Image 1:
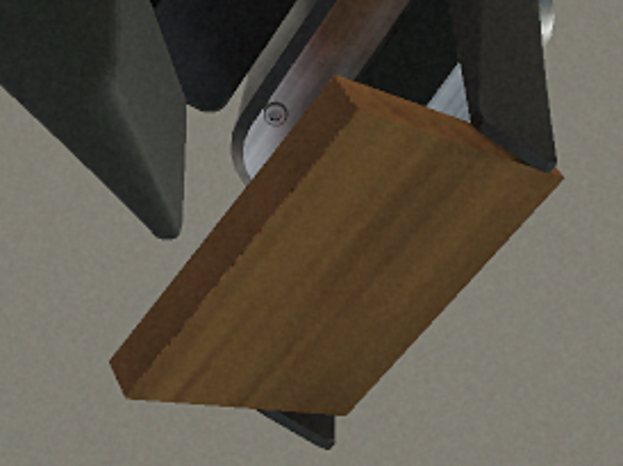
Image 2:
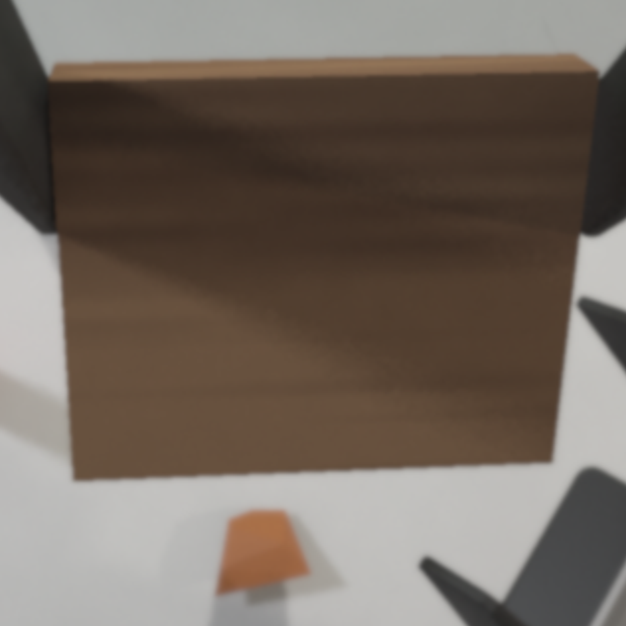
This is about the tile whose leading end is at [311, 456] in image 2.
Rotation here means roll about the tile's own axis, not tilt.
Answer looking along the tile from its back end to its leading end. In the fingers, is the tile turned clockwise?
No

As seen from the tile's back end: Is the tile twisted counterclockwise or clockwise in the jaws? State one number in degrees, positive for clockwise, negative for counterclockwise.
-4.4

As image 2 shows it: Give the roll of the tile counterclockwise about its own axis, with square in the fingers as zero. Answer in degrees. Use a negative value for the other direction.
4.4
